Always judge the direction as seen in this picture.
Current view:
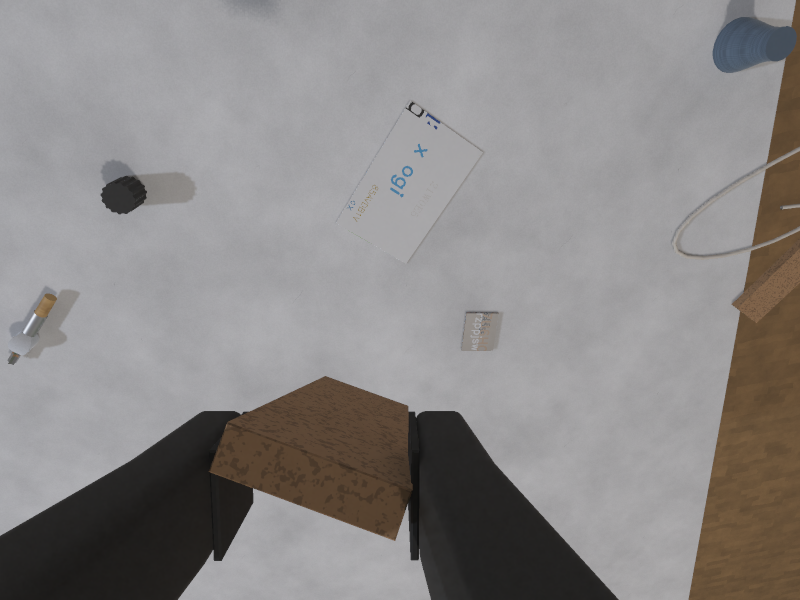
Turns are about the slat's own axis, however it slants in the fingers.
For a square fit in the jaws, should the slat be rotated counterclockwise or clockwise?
Counterclockwise
